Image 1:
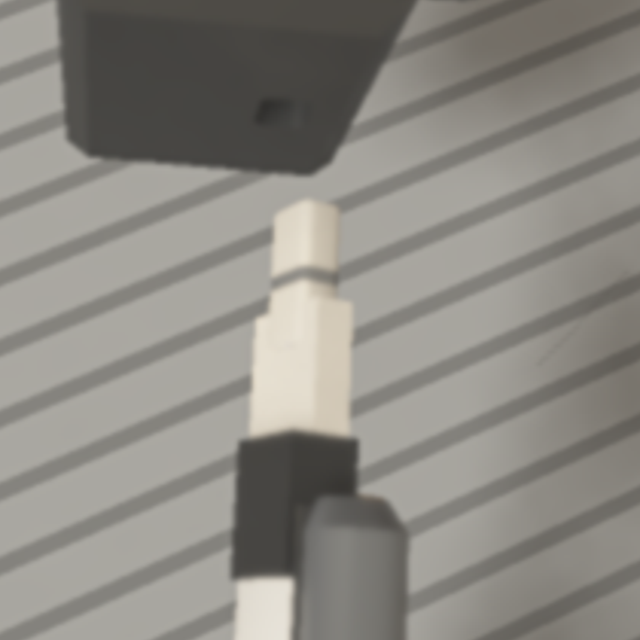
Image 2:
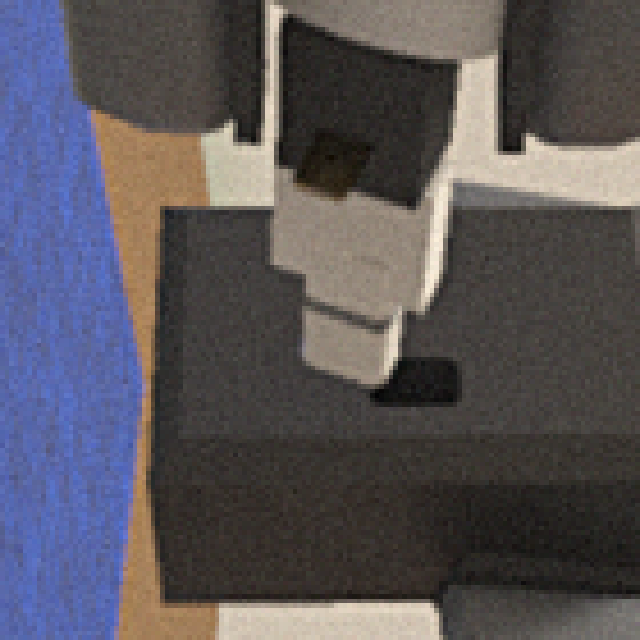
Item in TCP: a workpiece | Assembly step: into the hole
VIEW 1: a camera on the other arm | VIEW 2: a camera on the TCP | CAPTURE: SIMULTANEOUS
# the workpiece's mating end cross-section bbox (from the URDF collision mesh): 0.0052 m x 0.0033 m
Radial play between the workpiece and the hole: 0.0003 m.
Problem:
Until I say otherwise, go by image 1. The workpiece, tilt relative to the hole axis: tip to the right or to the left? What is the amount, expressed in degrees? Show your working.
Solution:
Tip at (307,211)
30 mm back along its center line: (288,629)
If it were straight, that would be at (287,629)
The difference has a component of 1.4 px to the right
At about 14.66 px/mm, that's 1.4 / 14.66 = 0.1 mm
Its back end leans asin(0.1 / 30) = 0° that way
Answer: 0 degrees
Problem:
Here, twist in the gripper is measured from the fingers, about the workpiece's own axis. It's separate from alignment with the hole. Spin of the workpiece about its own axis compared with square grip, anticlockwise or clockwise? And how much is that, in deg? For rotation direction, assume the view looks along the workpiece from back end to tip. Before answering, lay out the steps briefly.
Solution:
Across its tip, its midline runs from (288,207) to (325,215)
Square in the fingers, that would run from (285,209) to (328,213)
So it's rolled about 20° clockwise
Answer: Clockwise, 20 degrees
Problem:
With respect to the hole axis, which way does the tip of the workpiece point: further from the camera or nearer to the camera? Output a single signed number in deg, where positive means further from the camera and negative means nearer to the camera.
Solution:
2
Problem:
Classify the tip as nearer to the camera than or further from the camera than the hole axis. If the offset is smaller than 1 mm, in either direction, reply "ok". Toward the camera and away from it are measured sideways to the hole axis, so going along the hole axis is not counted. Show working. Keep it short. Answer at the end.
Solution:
Image 1: tip at (307,211), hole at (283,113)
Image 2: tip at (349,355), hole at (414,381)
Let g be the gap along the axis, d the offset away from image 1's camera, and s the offset to the right in image 1
s ≈ 2.1 mm
In image 1 it looks 7.2 mm out along the axis: 0.94 g + 0.35 d = 7.2
In image 2 it looks -3.9 mm across the axis (right is positive): -0.98 d + 0.2 s = -3.9
Solving: g = 6.0 mm, d = 4.4 mm
Answer: Further
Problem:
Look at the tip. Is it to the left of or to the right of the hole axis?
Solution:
Right
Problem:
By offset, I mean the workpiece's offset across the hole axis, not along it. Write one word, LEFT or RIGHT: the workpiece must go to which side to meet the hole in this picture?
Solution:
LEFT
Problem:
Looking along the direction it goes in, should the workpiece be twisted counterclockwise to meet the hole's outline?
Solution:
Yes.
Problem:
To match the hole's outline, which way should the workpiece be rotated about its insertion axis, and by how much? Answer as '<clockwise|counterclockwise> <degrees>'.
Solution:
counterclockwise 23
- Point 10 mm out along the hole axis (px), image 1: (276,245)
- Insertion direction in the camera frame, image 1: [0.07, -0.96, 0.28]
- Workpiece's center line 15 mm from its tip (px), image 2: (362,180)
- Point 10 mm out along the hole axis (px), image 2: (420,277)
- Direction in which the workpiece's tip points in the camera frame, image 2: [-0.07, 0.58, 0.82]
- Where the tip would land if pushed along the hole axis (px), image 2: (348,416)
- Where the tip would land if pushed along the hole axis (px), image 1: (310,135)
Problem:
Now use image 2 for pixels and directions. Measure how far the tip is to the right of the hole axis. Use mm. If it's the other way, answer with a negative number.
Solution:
-4.0
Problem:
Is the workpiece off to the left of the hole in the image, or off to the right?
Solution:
It's off to the left.
